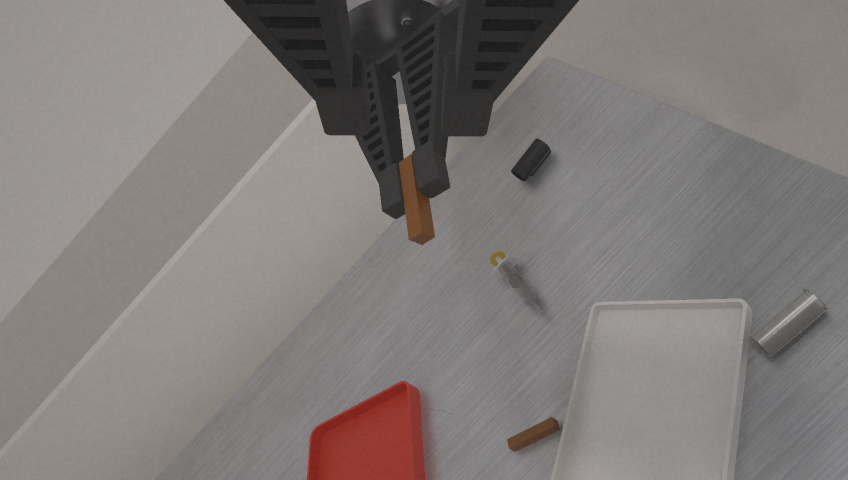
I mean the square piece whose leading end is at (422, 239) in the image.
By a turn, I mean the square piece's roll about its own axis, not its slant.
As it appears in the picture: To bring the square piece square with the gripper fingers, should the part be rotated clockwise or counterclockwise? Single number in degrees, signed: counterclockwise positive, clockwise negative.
-8
